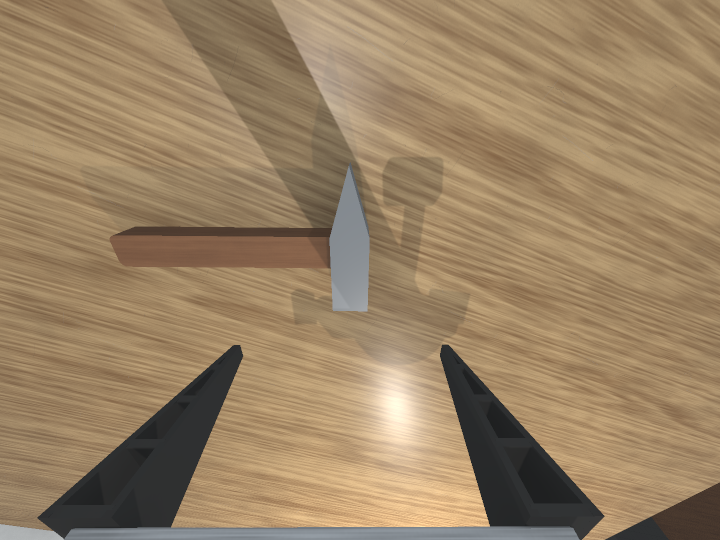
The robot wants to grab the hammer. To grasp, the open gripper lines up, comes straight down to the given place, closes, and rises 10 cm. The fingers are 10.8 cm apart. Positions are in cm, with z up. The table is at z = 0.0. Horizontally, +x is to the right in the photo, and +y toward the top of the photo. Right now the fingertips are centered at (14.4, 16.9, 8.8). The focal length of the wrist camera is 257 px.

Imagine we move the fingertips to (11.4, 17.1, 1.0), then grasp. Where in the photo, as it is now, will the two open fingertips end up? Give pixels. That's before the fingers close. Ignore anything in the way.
(244, 277) and (377, 277)

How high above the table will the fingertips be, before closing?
1.0 cm

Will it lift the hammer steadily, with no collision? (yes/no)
no
